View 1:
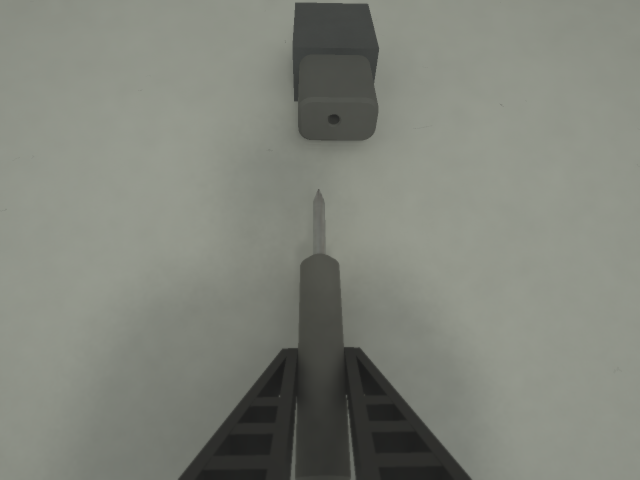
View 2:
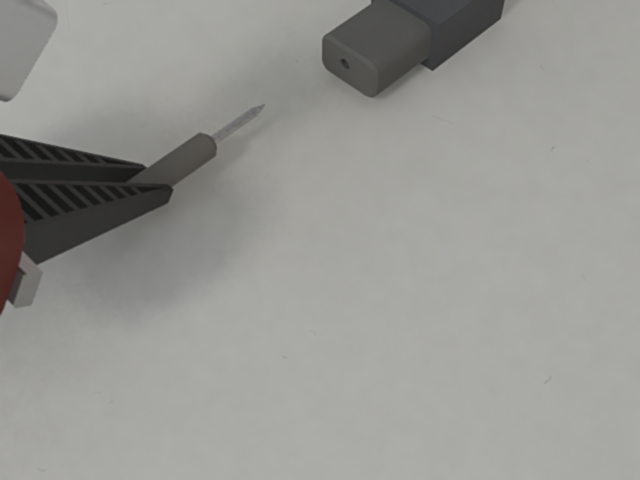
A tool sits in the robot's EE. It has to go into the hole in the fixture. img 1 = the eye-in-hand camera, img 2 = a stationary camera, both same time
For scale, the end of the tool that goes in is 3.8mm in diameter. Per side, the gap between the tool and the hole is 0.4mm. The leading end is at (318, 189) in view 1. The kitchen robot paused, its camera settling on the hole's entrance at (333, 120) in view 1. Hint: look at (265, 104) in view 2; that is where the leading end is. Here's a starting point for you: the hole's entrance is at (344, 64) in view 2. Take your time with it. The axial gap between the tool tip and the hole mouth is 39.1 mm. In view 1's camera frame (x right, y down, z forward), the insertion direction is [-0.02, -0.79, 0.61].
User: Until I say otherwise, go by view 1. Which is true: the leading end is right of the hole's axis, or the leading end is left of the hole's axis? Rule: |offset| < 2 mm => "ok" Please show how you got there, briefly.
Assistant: Leading end at (318, 189), hole at (333, 120)
Gap along the axis ≈ 39.1 mm
Pushed straight in, it lands at (317, 119)
Its miss has a component of 16.4 px left
Scale that way ≈ 2.53 px/mm
Offset = 16.4 / 2.53 = 6.5 mm
Answer: Left
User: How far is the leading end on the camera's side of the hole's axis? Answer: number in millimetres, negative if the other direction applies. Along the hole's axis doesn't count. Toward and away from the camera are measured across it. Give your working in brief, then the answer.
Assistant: View 1: leading end at (318, 189), hole at (333, 120)
View 2: leading end at (265, 104), hole at (344, 64)
Let g be the gap along the axis, d the offset away from view 1's camera, and s the offset to the right in view 1
s ≈ -6.5 mm
In view 1 it looks 21.2 mm out along the axis: 0.56 g + 0.83 d + 0.03 s = 21.2
In view 2 it looks 34.6 mm out along the axis: 0.83 g + 0.42 d - 0.36 s = 34.6
Solving: g = 39.2 mm, d = -0.7 mm
Answer: +0.7
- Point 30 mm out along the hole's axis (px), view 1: (337, 171)
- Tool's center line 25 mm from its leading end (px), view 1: (319, 250)
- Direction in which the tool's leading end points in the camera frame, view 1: [-0.01, -0.79, 0.62]
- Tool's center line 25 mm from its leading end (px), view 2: (217, 137)
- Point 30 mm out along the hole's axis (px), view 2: (292, 101)
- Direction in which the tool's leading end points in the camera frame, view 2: [0.70, -0.57, 0.43]
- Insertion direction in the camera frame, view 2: [0.70, -0.58, 0.43]
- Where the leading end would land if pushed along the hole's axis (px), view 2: (332, 56)
